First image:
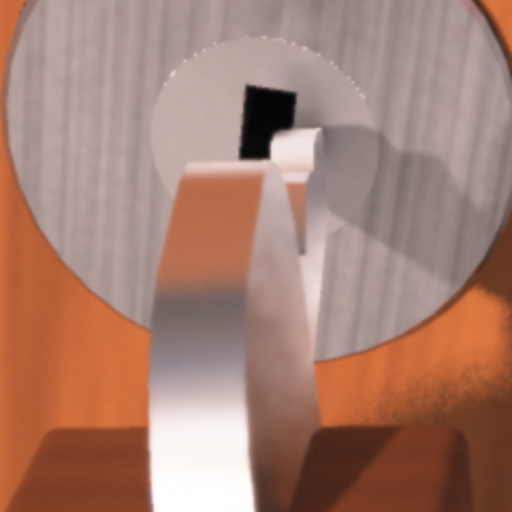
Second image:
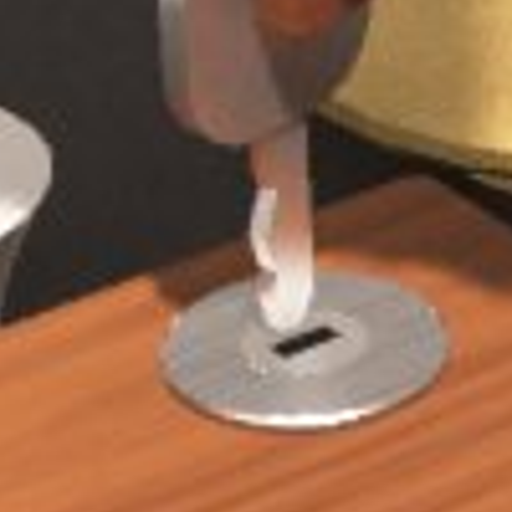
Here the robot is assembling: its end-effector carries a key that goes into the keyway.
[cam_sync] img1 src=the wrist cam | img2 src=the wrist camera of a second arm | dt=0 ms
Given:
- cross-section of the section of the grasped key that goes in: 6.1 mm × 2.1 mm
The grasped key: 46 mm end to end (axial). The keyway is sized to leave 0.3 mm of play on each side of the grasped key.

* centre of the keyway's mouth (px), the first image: [265, 145]
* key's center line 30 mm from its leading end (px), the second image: [270, 45]

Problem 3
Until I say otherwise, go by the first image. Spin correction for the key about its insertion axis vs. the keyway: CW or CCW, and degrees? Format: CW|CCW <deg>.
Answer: CW 12.5

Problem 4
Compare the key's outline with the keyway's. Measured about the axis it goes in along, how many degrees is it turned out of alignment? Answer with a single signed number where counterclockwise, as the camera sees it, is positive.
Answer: +12.5 degrees
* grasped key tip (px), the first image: [303, 145]
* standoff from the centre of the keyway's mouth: 1.2 mm
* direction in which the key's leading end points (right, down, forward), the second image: [0.00, 0.91, 0.41]
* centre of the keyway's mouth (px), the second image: [305, 341]
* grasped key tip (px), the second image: [284, 325]
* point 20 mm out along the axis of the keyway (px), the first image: [235, 325]

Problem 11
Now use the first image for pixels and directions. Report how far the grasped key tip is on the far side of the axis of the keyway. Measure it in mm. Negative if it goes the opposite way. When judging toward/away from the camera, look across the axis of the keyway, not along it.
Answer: -1.0

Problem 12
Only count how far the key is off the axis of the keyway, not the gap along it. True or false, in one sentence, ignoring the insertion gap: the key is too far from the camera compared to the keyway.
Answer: False, it is not too far from the camera.
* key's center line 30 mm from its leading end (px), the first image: [264, 443]
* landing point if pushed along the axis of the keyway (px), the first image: [304, 136]
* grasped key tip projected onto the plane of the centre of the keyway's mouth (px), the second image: [285, 336]
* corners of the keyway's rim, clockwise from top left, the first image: [245, 83], [297, 92], [284, 205], [234, 198]
